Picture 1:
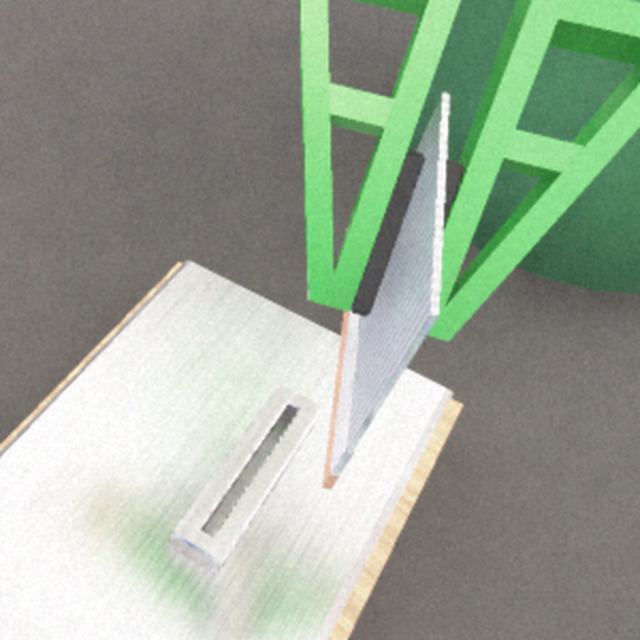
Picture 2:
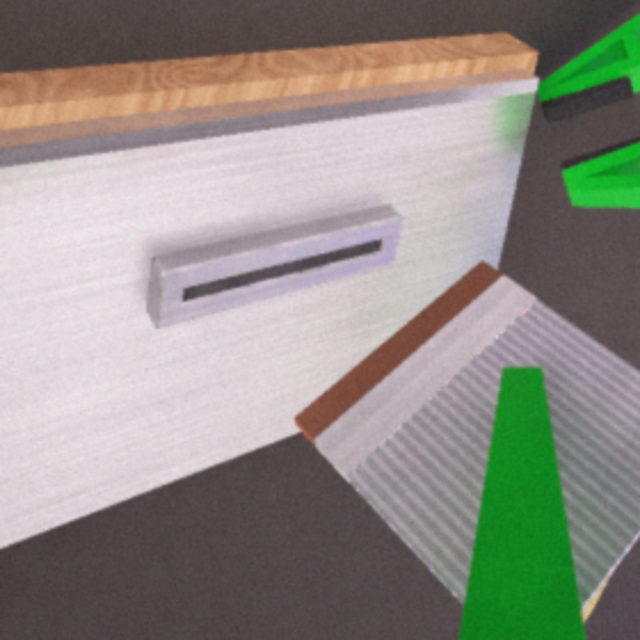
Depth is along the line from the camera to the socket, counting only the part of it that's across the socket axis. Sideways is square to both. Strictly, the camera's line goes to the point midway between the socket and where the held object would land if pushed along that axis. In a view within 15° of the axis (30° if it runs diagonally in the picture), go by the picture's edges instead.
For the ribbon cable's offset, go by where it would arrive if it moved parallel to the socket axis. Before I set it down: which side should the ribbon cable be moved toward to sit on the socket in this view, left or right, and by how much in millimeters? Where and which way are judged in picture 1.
Left, 7.1 millimeters
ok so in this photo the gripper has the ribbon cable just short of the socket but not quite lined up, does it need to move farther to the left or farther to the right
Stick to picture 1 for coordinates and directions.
farther to the left
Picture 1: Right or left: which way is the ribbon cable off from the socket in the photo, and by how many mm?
Right, 7.1 mm
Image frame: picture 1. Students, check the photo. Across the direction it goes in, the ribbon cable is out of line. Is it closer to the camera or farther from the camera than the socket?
Closer
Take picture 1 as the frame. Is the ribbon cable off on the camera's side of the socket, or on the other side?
the camera's side
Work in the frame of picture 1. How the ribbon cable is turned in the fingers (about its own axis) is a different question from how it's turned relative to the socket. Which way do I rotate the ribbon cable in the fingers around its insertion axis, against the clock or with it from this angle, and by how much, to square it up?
With the clock, 5.6°
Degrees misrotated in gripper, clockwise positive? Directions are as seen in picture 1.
-5.6°
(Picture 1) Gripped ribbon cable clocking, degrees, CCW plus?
+5.6°
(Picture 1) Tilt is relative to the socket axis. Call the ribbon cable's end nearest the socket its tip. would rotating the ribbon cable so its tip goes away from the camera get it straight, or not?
no
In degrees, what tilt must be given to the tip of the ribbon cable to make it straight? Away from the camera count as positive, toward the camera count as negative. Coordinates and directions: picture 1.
-8.3°
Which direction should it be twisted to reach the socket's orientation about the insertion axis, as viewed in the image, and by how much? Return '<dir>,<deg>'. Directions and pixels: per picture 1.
clockwise,20.0
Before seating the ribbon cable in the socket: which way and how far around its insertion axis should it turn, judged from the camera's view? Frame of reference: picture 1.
clockwise 20.0°
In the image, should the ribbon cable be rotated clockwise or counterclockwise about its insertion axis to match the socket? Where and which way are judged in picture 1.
clockwise
